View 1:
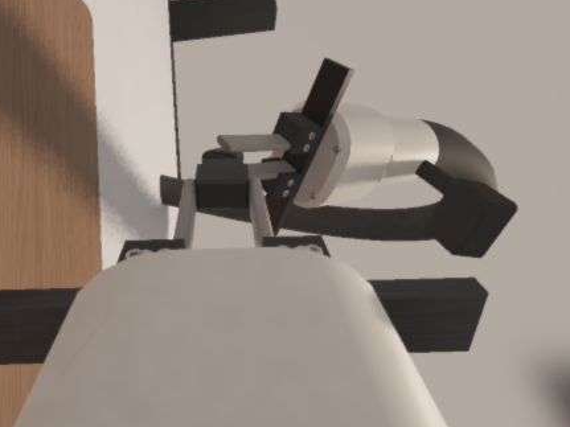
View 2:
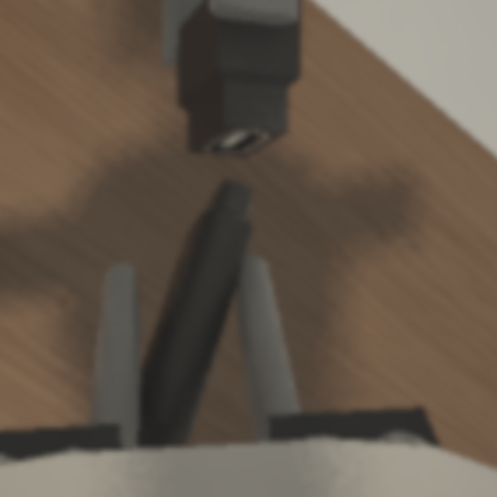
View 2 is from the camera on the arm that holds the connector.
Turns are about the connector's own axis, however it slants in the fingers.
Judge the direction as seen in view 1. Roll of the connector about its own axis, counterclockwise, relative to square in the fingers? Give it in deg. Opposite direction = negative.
14.3
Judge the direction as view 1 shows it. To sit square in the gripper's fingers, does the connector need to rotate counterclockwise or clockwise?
clockwise
